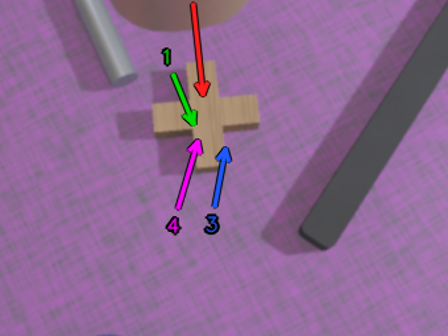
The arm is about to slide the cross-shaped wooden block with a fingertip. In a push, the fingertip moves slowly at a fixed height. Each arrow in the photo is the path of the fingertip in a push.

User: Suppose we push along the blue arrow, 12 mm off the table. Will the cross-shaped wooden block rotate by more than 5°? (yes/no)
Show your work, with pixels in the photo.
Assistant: The push goes from [214, 206] to [225, 149].
In the photo, it goes mostly up.
The center of mass is at [205, 117].
The push's line passes right of the center of mass.
Pushing up, right of the center of mass, turns it counterclockwise.
Answer: yes
